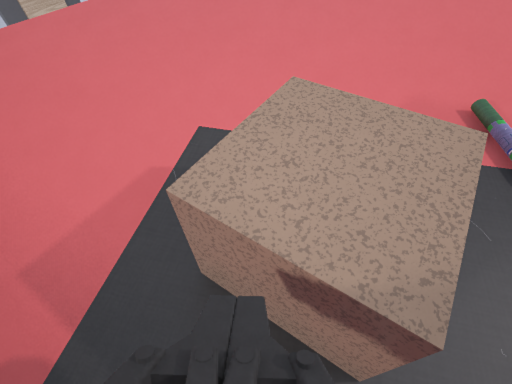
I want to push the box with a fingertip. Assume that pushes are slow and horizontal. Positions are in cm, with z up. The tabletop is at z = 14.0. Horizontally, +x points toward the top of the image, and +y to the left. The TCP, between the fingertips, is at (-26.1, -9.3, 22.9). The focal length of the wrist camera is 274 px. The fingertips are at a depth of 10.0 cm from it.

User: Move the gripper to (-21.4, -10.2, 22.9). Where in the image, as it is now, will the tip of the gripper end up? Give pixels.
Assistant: (260, 212)

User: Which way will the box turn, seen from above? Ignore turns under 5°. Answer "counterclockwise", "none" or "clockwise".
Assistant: clockwise

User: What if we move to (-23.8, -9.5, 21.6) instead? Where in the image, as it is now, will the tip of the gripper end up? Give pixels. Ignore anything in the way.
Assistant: (245, 275)

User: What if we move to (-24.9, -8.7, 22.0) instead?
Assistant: (224, 294)

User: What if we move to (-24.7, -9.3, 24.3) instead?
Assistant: (236, 268)
